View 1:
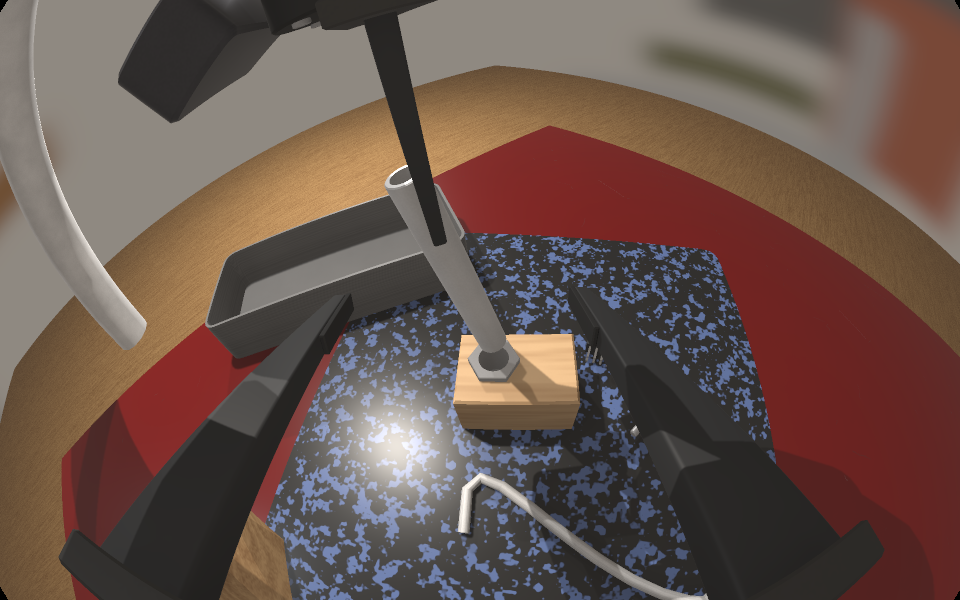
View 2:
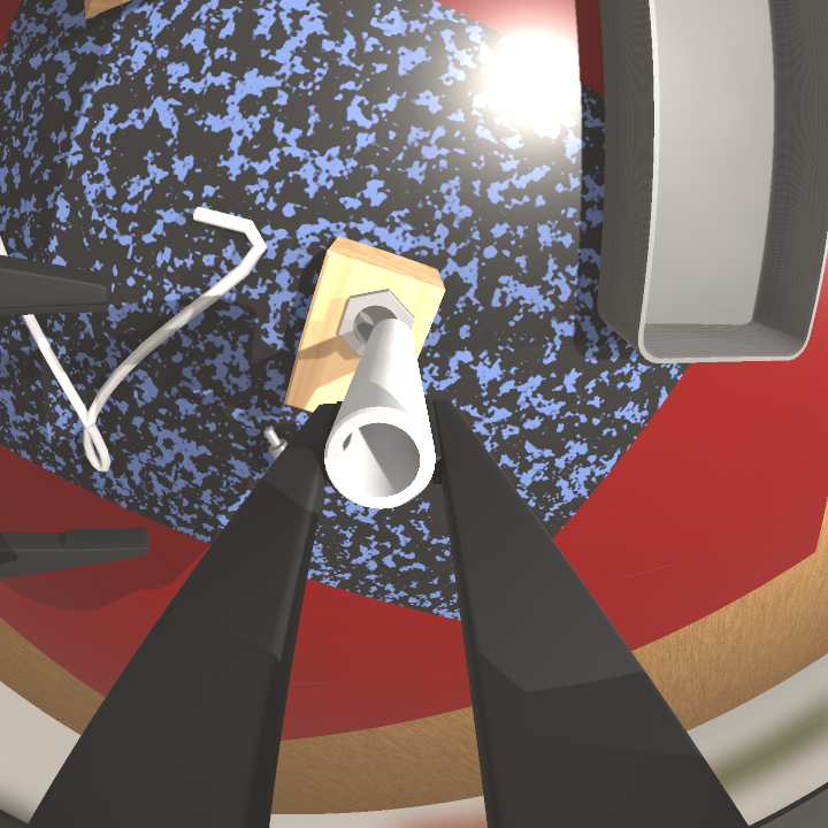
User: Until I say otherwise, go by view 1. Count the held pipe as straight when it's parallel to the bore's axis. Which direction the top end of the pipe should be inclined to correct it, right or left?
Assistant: It should be inclined to the right.
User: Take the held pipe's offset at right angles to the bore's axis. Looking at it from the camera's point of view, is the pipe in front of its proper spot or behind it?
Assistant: behind
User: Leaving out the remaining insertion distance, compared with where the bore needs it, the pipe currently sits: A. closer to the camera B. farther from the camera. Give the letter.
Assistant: B
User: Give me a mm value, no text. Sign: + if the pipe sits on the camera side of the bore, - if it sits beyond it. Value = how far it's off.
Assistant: -6.4
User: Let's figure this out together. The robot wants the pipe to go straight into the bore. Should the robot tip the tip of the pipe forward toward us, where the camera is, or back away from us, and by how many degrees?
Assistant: Forward toward us, 3 degrees.
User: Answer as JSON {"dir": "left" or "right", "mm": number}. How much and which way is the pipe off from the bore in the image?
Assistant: {"dir": "right", "mm": 0.7}
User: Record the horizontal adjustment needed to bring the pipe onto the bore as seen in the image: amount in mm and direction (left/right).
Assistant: 0.7 mm left
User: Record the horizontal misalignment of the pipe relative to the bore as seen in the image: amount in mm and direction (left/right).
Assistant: 0.7 mm right
